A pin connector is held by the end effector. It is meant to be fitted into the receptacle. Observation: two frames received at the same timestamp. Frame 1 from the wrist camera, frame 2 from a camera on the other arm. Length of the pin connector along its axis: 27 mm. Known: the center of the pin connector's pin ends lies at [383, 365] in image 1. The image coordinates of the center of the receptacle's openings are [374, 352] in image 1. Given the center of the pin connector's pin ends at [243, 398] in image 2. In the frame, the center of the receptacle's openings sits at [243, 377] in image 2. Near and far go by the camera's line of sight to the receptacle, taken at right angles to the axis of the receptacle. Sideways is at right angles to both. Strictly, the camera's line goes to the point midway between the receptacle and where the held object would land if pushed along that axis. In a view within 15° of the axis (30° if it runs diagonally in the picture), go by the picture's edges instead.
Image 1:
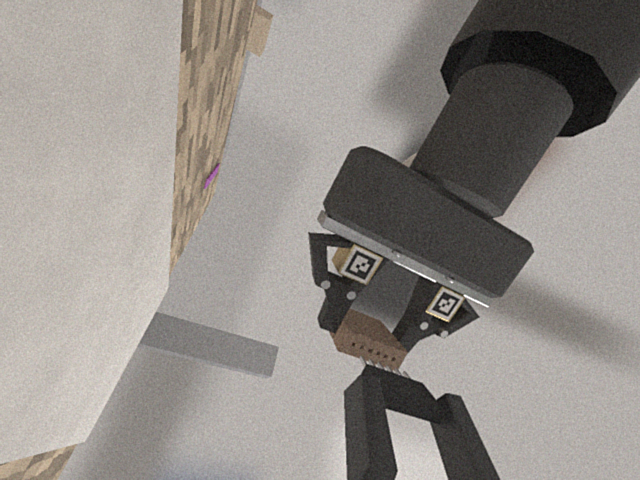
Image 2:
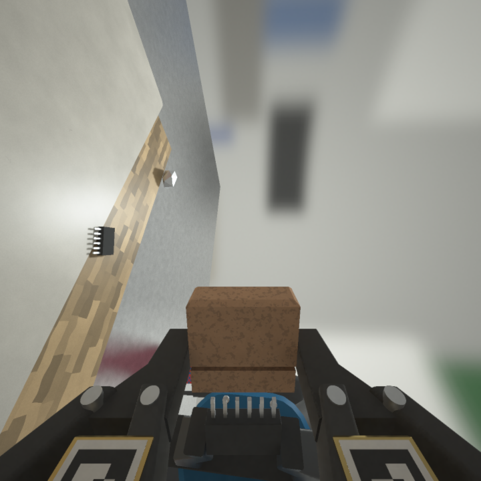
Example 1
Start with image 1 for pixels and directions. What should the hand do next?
It's lined up and straight, so push it straight in.
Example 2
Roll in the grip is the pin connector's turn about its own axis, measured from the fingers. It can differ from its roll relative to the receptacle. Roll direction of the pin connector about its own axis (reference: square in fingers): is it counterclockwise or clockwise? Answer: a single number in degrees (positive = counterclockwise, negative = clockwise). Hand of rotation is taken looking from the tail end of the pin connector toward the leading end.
-6
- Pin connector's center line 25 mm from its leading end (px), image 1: [410, 406]
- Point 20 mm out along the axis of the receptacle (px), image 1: [391, 378]
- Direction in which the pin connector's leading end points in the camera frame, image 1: [-0.20, -0.20, 0.96]
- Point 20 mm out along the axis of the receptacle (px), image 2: [243, 415]
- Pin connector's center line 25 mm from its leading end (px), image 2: [243, 443]
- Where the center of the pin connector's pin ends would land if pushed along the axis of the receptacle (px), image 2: [243, 377]
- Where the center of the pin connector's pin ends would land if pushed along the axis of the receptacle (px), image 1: [374, 352]
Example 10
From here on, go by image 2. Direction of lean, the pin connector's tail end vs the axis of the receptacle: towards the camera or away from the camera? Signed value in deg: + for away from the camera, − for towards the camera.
0
